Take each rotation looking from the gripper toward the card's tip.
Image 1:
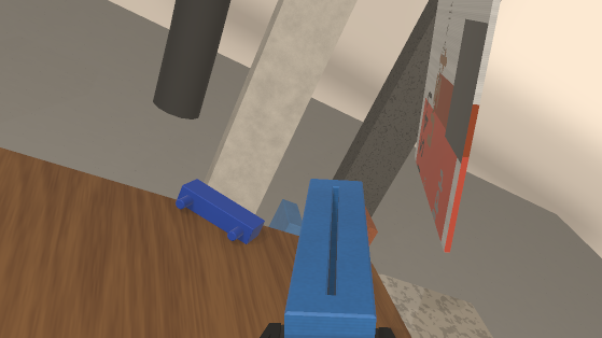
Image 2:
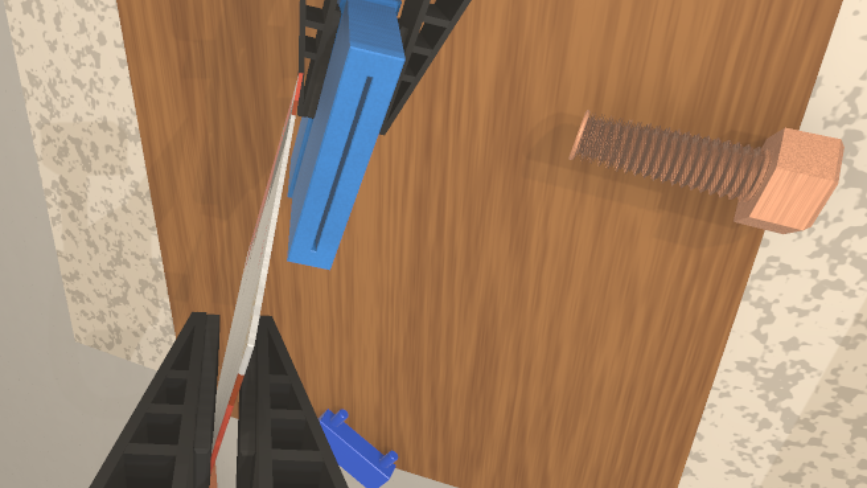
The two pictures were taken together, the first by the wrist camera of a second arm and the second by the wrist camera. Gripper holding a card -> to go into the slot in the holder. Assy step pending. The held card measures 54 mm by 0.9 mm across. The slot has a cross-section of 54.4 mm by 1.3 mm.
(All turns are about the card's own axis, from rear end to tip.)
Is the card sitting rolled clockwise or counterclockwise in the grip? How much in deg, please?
Clockwise, 9°
